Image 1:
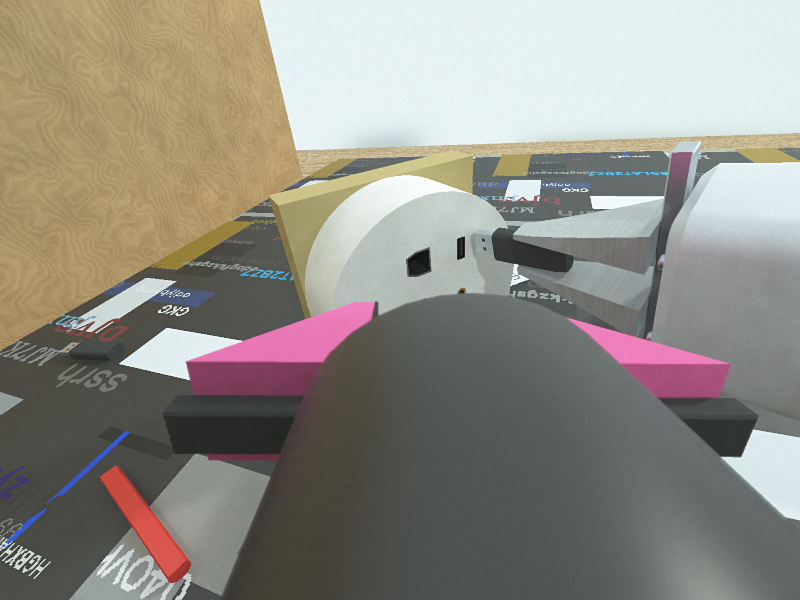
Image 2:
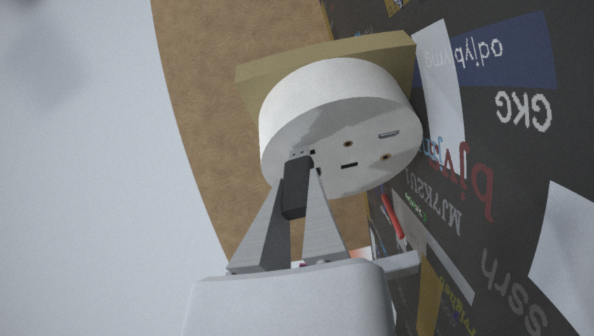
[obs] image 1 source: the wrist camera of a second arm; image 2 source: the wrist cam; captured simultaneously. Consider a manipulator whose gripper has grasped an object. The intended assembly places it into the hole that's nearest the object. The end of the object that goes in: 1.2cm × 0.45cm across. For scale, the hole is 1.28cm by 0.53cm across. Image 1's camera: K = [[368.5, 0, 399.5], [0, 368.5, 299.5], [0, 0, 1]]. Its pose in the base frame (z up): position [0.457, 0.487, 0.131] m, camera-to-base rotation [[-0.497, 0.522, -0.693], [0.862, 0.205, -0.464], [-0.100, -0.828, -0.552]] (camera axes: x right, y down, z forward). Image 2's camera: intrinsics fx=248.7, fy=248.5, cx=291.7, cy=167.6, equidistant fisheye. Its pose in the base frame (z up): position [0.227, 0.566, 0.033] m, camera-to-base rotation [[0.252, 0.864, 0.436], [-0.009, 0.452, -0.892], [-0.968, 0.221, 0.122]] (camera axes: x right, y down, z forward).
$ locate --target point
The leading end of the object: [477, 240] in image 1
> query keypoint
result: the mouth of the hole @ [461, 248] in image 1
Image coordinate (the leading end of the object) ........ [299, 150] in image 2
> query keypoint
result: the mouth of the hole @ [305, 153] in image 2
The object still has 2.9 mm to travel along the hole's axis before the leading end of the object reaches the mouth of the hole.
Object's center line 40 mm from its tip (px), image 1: [550, 252]

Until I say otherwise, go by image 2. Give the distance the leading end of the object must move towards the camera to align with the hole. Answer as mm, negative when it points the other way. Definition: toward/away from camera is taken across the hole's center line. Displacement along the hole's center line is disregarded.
-8.3

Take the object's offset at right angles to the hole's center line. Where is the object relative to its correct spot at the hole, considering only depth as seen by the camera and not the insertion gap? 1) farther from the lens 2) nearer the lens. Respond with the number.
2
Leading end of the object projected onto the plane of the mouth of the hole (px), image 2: [298, 146]

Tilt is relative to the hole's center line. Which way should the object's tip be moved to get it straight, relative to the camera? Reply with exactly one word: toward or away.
toward

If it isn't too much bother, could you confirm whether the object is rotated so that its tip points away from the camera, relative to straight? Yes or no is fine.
Yes

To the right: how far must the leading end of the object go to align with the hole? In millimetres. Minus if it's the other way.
+3.4
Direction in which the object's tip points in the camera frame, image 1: [-0.71, -0.24, 0.66]
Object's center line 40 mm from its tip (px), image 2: [298, 199]
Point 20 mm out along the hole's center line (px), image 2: [310, 180]
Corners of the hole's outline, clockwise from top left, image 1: [456, 238], [464, 235], [464, 257], [457, 260]

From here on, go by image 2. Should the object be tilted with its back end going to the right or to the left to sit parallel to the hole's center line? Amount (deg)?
Right, 7°

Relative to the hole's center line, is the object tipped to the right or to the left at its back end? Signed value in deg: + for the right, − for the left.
-7

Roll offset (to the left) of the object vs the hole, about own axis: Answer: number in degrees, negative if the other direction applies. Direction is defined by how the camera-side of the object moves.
+10

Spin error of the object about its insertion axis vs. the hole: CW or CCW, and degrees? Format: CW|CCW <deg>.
CCW 10
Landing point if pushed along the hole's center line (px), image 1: [473, 239]
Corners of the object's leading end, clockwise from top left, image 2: [289, 150], [307, 144], [310, 150], [292, 155]
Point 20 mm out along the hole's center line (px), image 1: [486, 261]

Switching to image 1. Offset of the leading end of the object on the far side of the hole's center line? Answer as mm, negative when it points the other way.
+5.1

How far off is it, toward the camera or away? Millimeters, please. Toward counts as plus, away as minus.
-5.1 mm
